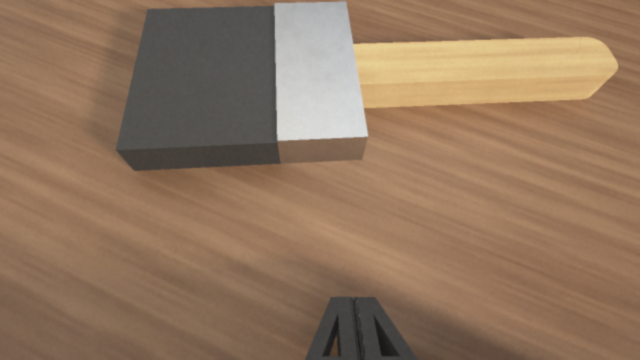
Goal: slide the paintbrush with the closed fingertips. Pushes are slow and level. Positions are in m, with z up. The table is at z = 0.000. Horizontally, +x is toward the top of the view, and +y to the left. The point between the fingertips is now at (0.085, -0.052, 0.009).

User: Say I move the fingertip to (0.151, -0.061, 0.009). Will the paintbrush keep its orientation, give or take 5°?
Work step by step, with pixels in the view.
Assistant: The push goes from (352, 306) to (371, 91).
In the view, it goes mostly up.
The center of mass is at (327, 77). Projected to the push's height, it's at (328, 71).
The push's line passes right of the center of mass.
Pushing up, right of the center of mass, turns it counterclockwise.
Answer: No.
